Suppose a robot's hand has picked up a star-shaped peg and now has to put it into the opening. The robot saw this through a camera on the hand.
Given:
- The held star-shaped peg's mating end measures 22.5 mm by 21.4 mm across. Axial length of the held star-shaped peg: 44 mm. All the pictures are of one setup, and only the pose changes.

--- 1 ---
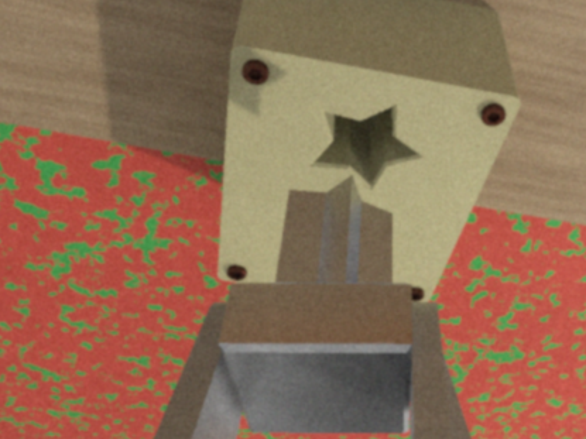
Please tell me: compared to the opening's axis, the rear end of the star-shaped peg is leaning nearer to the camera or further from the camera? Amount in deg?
0 degrees
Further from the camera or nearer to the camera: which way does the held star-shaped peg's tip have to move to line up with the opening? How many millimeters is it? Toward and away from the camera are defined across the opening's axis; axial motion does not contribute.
3.1 mm further
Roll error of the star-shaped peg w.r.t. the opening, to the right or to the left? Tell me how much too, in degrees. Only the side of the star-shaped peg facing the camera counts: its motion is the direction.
13 degrees left
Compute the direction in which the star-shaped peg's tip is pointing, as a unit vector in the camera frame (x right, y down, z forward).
[0.00, -0.76, 0.65]

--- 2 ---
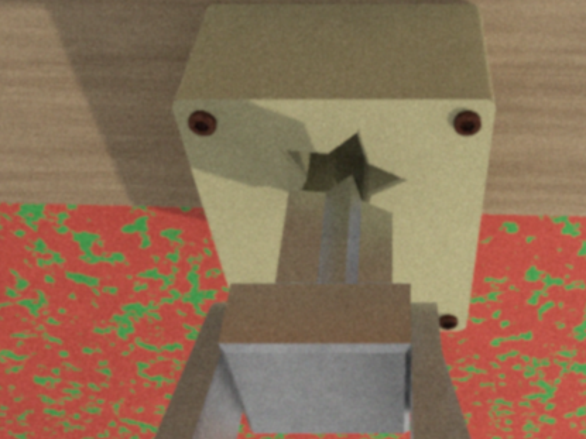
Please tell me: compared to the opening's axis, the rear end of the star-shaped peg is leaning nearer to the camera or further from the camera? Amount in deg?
0 degrees
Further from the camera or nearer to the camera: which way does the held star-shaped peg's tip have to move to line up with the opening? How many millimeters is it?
0.0 mm
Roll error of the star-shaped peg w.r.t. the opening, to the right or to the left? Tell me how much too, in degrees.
0 degrees
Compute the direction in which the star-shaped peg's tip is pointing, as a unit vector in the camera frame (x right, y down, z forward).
[0.00, -0.76, 0.65]

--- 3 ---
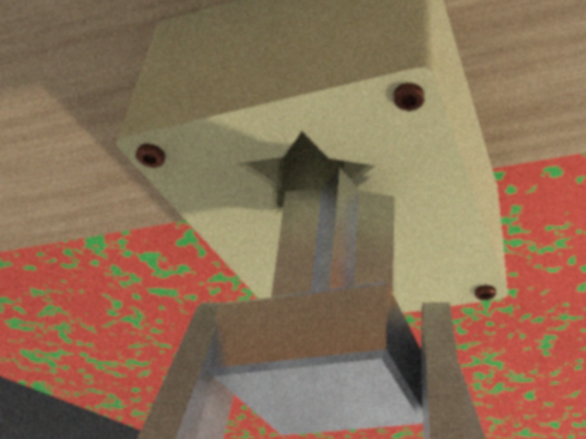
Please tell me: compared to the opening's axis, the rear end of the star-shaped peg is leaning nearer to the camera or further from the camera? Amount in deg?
0 degrees
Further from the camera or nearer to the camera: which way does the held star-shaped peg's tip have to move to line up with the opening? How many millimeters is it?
1.7 mm nearer
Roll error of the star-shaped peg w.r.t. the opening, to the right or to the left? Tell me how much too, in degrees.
3 degrees right
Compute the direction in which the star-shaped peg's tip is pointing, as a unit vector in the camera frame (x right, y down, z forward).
[0.01, -0.82, 0.57]

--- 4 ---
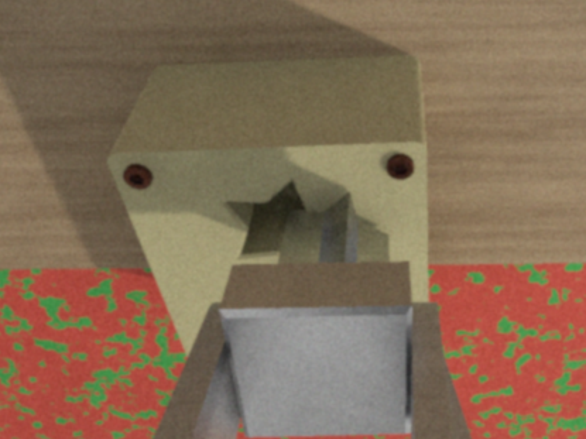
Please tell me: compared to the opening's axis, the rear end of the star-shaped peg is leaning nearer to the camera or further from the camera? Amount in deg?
8 degrees nearer
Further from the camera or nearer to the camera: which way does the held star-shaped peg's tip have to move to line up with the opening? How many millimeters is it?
2.4 mm further
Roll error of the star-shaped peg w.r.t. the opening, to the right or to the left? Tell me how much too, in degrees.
2 degrees right
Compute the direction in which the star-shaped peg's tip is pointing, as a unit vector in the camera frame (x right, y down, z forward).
[-0.03, -0.57, 0.82]

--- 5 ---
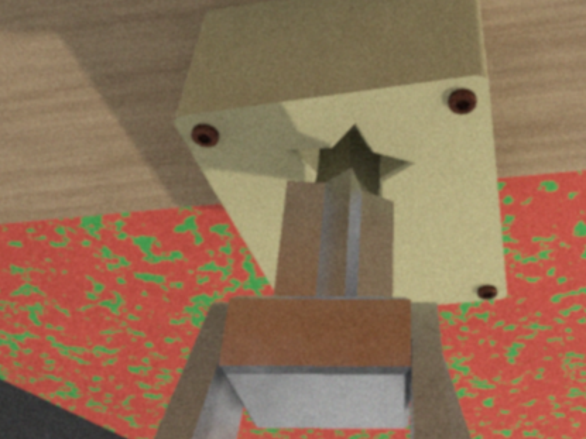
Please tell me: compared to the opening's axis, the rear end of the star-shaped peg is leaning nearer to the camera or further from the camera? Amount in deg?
5 degrees further
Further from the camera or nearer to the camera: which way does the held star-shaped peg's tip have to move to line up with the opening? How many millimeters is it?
4.1 mm further
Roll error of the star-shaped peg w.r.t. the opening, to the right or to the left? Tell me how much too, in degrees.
10 degrees right
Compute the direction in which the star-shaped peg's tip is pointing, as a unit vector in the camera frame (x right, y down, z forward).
[0.01, -0.85, 0.53]

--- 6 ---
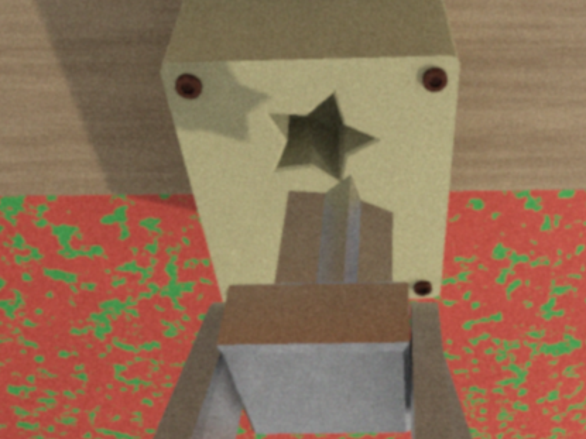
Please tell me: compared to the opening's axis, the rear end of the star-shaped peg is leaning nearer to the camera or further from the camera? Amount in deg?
4 degrees further
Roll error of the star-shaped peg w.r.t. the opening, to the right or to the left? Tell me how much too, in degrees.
2 degrees left
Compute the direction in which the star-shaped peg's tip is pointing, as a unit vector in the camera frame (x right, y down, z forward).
[0.00, -0.76, 0.65]

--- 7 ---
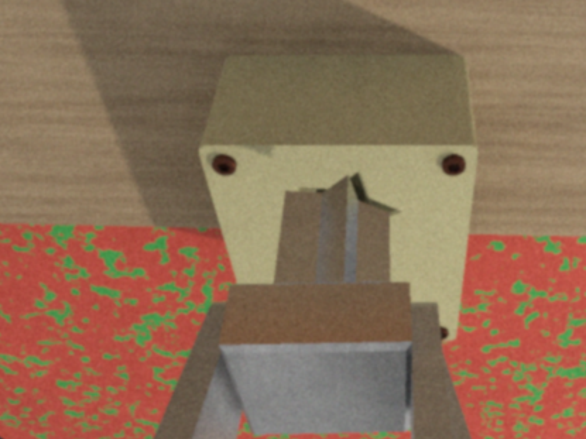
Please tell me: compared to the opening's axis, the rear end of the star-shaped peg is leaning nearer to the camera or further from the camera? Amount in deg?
0 degrees
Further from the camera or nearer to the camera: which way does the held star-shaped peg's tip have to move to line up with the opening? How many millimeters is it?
19.8 mm further
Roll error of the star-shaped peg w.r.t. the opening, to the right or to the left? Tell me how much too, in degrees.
0 degrees
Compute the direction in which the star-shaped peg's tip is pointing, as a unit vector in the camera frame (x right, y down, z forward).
[-0.02, -0.75, 0.66]

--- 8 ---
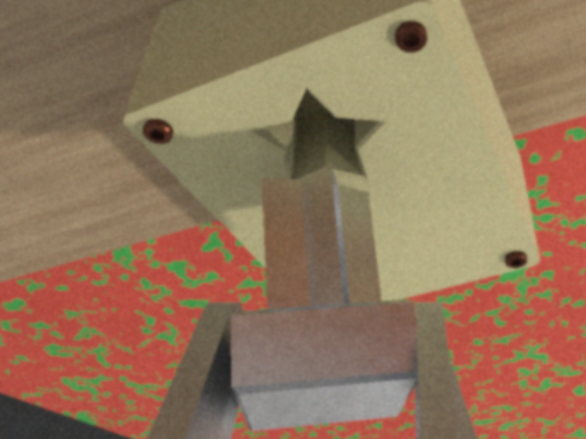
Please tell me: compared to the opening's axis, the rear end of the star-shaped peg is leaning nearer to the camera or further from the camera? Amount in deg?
11 degrees further
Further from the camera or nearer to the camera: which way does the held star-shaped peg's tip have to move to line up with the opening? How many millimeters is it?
6.1 mm nearer
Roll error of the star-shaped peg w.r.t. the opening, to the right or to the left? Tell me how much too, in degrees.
29 degrees right
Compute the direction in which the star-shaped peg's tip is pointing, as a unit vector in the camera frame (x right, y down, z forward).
[-0.12, -0.89, 0.43]
